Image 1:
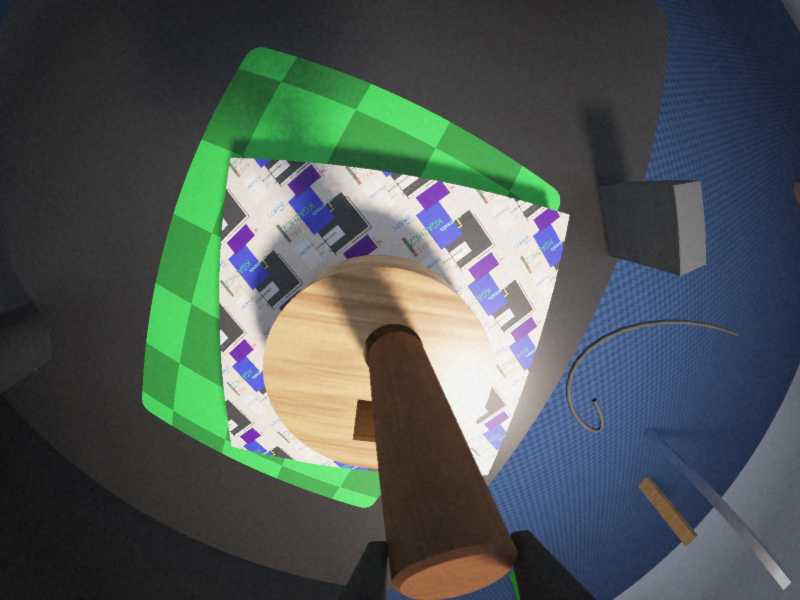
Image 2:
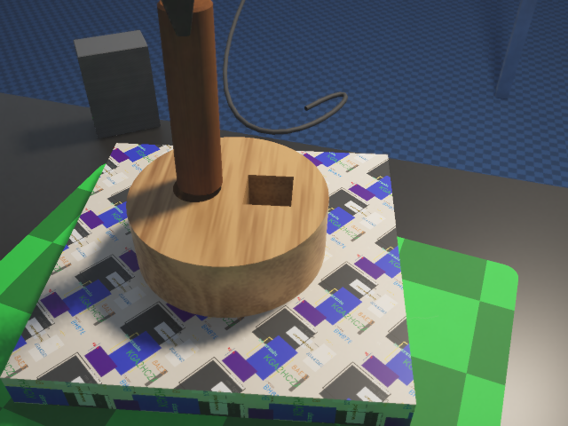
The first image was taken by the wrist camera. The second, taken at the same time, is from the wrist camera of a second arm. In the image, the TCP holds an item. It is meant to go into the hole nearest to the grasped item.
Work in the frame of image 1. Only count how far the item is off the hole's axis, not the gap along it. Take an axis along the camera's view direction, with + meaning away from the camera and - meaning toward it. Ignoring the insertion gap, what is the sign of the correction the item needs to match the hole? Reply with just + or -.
-
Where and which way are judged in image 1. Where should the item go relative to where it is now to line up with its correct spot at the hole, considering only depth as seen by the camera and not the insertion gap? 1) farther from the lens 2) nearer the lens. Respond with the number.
2
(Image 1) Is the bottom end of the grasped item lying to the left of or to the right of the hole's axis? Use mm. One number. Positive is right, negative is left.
1.2
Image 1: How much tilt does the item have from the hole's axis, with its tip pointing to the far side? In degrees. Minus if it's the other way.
-1.5
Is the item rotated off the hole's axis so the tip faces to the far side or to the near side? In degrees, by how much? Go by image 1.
1.5 deg to the near side
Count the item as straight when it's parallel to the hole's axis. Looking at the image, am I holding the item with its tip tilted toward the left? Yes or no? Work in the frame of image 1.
Yes
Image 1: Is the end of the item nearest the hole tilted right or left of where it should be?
left
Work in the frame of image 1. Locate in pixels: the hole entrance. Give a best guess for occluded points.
(393, 352)
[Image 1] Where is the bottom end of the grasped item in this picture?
(396, 356)
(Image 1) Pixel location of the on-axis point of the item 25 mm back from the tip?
(403, 384)
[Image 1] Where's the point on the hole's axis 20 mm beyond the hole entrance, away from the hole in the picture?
(395, 372)
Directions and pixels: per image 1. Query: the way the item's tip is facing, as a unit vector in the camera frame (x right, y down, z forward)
[-0.13, -0.29, 0.95]
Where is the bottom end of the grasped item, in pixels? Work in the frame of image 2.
(200, 183)
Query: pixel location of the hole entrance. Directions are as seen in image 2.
(197, 186)
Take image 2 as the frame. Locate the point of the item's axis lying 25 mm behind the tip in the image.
(197, 147)
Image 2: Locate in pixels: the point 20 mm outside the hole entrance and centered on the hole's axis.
(194, 159)
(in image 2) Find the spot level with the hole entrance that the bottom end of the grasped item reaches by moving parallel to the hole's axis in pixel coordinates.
(200, 185)
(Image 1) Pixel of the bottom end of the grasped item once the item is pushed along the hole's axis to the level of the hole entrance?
(396, 355)
